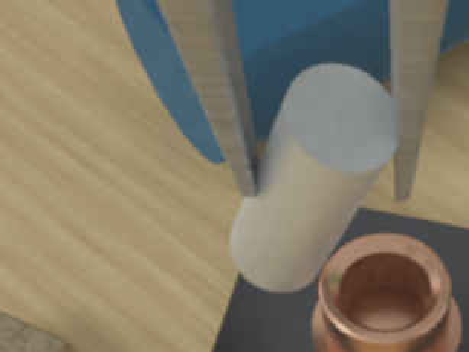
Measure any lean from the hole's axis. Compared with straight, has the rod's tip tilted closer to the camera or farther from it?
Farther from the camera.
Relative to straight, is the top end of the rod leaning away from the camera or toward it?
It leans 14 degrees toward the camera.
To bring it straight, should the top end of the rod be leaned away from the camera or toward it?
Lean it 14 degrees away from the camera.
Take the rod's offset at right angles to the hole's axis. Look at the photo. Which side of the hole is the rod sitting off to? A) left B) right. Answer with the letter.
A
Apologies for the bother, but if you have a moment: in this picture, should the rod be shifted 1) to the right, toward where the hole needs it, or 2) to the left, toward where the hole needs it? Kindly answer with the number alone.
1
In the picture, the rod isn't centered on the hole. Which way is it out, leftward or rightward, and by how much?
Leftward, 15.6 mm
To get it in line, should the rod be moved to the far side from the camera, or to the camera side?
To the camera side, 5.0 mm.
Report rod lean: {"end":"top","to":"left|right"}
{"end":"top","to":"right"}
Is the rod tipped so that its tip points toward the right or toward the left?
Its tip points toward the left.
